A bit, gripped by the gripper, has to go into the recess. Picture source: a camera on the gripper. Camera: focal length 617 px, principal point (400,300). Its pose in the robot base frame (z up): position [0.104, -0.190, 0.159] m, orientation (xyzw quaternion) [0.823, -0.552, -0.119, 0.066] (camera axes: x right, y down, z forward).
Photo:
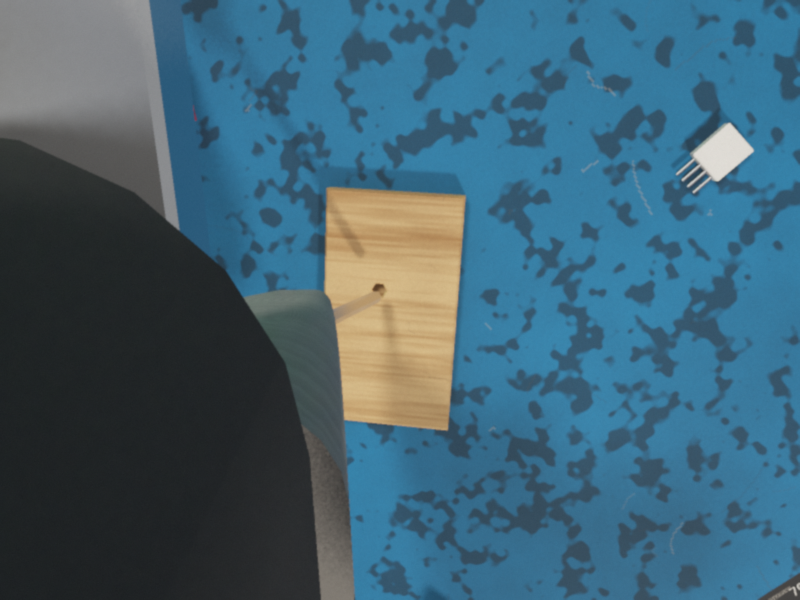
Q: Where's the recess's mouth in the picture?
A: (378,290)
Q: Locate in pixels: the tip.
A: (376,296)
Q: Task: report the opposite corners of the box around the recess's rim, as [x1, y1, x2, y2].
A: [372, 283, 385, 296]
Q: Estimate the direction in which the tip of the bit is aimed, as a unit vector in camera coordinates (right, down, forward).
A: [0.29, -0.16, 0.95]
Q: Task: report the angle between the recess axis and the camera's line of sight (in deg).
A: 16
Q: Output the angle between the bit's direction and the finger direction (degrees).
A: 18
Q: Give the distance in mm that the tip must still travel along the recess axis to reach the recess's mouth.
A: 10 mm
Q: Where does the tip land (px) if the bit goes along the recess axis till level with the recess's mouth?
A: (380,289)
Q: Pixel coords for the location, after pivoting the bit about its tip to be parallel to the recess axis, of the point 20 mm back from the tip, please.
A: (364,313)
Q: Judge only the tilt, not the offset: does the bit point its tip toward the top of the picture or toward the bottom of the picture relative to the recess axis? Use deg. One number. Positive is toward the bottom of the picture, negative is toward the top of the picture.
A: 4
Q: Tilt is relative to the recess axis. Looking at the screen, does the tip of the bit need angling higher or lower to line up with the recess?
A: Higher
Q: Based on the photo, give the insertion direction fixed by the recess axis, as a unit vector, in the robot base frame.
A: [0.00, 0.00, -1.00]
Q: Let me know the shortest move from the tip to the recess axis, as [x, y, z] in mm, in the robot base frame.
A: [-0.3, 0.6, 0.0]
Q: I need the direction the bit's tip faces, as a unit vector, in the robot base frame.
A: [-0.01, -0.18, -0.98]
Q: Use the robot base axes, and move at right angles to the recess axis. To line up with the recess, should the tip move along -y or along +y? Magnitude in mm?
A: 1 mm +y
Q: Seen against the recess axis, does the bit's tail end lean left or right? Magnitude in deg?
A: 10° left
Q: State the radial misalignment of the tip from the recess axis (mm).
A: 1
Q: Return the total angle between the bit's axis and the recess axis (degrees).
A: 10
